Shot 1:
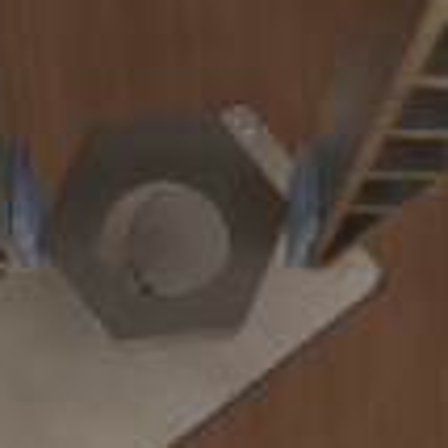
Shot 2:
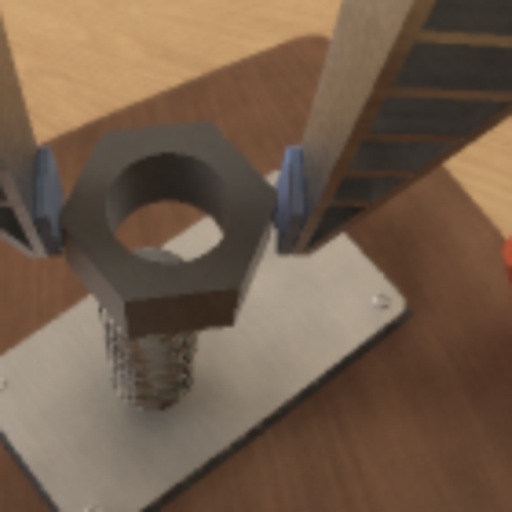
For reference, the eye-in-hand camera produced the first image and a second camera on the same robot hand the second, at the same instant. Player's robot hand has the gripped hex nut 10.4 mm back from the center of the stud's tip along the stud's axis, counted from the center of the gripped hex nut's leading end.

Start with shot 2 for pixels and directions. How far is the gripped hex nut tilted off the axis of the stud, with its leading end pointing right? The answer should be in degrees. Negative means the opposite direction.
0

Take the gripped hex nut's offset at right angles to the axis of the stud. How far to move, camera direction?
3.3 mm toward the camera.

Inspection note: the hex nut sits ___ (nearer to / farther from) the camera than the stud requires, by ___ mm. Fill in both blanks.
Farther from, 3.3 mm

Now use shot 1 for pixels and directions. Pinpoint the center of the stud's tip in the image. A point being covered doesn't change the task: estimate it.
(185, 239)

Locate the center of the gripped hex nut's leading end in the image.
(164, 246)

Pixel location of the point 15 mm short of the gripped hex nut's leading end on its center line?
(164, 225)

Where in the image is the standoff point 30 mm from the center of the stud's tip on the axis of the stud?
(190, 195)

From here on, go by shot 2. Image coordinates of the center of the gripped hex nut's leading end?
(168, 251)

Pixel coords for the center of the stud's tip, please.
(149, 291)

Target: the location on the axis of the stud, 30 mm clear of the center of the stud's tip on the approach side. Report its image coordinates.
(146, 216)

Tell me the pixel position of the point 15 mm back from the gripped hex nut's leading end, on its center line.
(169, 212)

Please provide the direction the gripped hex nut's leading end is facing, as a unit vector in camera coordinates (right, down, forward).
[0.02, 0.38, 0.92]

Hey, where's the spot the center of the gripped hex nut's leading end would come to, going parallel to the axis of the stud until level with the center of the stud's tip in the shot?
(168, 275)

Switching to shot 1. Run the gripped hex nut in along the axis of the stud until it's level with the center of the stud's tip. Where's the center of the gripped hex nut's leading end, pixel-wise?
(163, 258)

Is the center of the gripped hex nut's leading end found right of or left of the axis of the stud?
left

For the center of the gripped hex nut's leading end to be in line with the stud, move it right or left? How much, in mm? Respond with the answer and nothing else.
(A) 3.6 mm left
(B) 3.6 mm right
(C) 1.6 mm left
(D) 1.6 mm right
B
